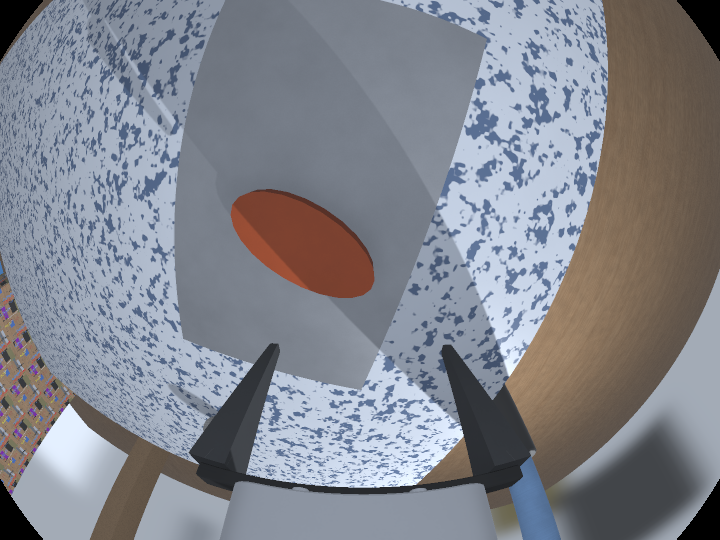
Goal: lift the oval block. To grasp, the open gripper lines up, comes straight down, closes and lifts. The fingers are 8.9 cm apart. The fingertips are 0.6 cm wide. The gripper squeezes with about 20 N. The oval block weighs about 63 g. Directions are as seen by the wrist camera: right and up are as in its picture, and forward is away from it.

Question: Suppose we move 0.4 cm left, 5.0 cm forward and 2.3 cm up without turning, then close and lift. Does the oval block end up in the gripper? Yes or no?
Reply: No

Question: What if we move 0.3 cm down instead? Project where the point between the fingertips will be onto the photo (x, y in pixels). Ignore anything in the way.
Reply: (360, 355)

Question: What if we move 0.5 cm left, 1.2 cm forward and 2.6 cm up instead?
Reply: (351, 299)

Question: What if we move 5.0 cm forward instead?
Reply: (360, 329)

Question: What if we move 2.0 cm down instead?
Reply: (360, 383)
